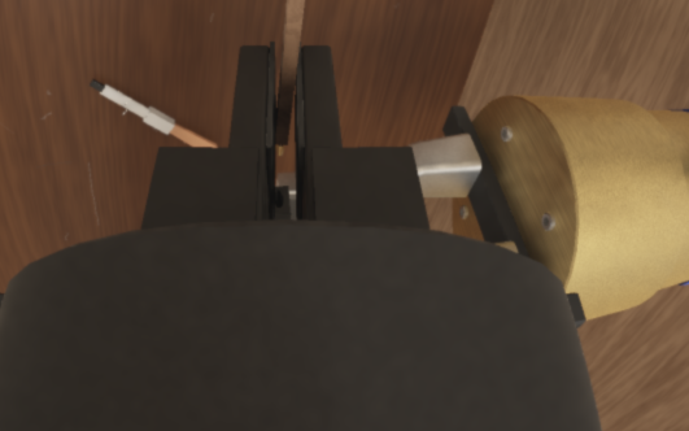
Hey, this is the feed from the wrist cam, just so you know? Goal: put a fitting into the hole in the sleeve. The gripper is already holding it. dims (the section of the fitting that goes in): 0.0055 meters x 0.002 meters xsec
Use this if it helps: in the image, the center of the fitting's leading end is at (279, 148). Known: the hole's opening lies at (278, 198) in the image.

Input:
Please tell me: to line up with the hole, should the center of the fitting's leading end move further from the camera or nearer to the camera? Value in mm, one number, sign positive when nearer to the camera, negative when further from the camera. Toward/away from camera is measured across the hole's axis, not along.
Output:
2.5
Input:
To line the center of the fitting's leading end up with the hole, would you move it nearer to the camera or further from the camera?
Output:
Nearer
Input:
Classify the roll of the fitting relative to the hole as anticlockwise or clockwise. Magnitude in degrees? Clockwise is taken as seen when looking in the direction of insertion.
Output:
Clockwise, 4°
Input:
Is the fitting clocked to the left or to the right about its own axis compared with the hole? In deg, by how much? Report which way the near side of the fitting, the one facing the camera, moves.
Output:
Left, 4°
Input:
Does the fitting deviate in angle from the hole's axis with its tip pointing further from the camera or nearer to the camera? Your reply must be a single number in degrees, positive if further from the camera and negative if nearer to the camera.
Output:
-2
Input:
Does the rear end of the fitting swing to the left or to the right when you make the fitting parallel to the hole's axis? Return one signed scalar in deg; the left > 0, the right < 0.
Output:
3
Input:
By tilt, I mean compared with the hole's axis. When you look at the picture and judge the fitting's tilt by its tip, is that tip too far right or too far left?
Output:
The tip is too far left.
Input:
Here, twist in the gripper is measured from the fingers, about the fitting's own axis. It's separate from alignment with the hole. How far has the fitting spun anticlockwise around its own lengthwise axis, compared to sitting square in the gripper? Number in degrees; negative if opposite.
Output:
0
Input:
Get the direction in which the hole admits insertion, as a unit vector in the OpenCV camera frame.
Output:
[-0.03, 0.74, 0.67]
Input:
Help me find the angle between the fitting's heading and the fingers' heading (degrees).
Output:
94°
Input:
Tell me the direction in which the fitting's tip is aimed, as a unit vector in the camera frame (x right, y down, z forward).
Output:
[-0.08, 0.77, 0.64]
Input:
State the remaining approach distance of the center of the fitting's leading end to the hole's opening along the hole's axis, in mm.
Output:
17.0 mm
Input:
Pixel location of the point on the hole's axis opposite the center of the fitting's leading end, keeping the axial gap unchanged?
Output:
(279, 156)
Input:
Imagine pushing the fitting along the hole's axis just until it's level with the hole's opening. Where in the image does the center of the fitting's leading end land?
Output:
(278, 191)
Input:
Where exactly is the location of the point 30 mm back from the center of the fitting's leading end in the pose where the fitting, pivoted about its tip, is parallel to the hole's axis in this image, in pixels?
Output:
(282, 46)
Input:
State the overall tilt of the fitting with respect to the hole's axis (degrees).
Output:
4°
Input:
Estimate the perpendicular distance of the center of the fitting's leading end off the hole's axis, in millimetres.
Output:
2.5 mm
